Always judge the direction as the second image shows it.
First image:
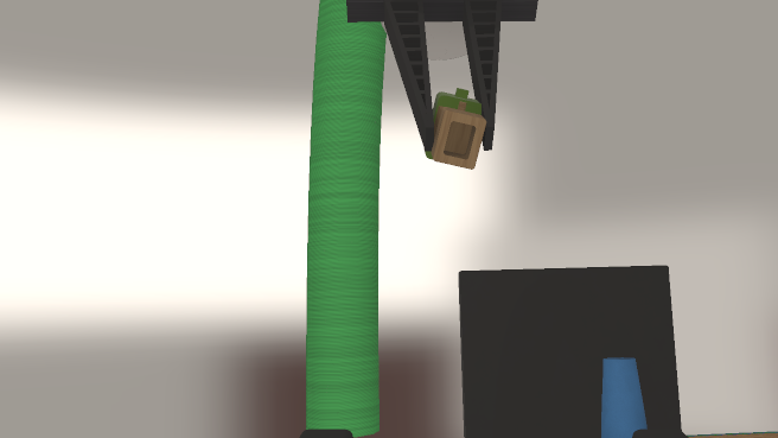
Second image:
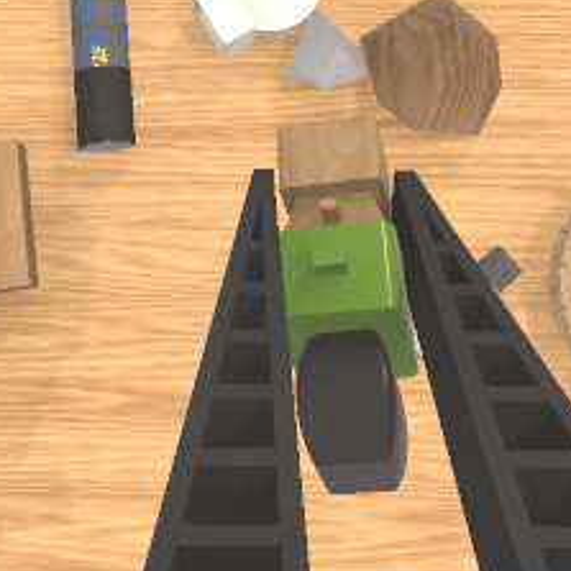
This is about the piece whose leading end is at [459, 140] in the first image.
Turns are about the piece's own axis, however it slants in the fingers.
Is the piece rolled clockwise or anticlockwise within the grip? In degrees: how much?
Anticlockwise, 14 deg
